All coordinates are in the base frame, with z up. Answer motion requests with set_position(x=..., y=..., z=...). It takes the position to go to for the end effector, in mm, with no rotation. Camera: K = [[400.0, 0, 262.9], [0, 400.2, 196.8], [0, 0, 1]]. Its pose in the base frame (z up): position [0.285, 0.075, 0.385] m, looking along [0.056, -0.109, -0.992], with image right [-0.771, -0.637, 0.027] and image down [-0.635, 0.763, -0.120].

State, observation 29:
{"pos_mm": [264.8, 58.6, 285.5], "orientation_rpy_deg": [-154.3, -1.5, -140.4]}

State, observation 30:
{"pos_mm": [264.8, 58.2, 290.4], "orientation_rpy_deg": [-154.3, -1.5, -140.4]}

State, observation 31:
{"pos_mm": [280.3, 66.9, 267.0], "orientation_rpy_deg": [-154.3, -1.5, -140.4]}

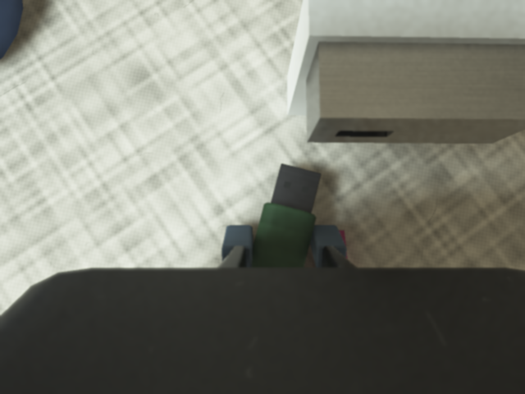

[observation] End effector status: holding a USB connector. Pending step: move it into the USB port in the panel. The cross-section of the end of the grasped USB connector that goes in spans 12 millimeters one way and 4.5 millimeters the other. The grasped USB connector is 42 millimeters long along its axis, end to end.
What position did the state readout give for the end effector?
[280.3, 66.9, 267.0]

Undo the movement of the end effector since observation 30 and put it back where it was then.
set_position(x=264.8, y=58.2, z=290.4)

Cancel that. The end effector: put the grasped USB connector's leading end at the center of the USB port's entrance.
set_position(x=273.6, y=56.9, z=292.7)

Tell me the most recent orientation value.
[-154.3, -1.5, -140.4]
